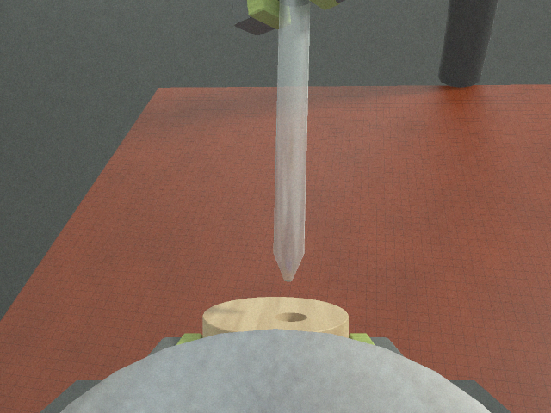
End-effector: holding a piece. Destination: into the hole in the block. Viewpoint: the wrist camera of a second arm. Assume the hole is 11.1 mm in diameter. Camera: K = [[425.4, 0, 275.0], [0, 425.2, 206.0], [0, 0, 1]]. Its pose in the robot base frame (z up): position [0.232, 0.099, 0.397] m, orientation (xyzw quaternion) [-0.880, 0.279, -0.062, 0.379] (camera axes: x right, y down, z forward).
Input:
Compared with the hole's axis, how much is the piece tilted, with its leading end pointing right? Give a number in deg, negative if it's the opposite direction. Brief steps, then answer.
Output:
Leading end at (288,280)
50 mm back along its center line: (291,133)
If it were straight, that would be at (288,132)
The difference has a component of 3.6 px right
At about 2.97 px/mm, that's 3.6 / 2.97 = 1.2 mm
Its rear end leans asin(1.2 / 50) = 1° that way, so its leading end points left
So: -1
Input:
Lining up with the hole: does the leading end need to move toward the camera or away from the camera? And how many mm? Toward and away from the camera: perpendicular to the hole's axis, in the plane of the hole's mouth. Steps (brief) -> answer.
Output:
Leading end at (288,280), hole at (290,317)
Gap along the axis ≈ 11.8 mm
Pushed straight in, it lands at (288,315)
Its miss has a component of 1.2 px away from the camera
Scale that way ≈ 0.8 px/mm
Offset = 1.2 / 0.8 = 1.5 mm
So: 1.5 mm toward
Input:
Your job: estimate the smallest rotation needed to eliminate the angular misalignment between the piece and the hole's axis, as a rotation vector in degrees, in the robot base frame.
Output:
[0, -1, 1]
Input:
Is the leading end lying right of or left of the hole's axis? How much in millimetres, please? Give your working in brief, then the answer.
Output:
Leading end at (288,280), hole at (290,317)
Gap along the axis ≈ 11.8 mm
Pushed straight in, it lands at (288,315)
Its miss has a component of 2.7 px left
Scale that way ≈ 2.97 px/mm
Offset = 2.7 / 2.97 = 0.9 mm
So: 0.9 mm left
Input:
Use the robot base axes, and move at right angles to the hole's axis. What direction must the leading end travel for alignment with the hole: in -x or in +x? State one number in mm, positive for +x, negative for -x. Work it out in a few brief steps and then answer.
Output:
Move right ≈ 0.9 mm, along [0.83, -0.56, -0.08]
Move away from the camera ≈ -1.5 mm, along [0.35, 0.62, -0.70]
x: 0.9 × 0.83 + -1.5 × 0.35 = 0.2 mm
So: 0.2
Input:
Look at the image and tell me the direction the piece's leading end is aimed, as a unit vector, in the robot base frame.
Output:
[-0.46, -0.54, -0.70]
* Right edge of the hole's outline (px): (307,317)
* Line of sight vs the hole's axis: 75°
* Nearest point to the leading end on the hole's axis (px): (290,281)
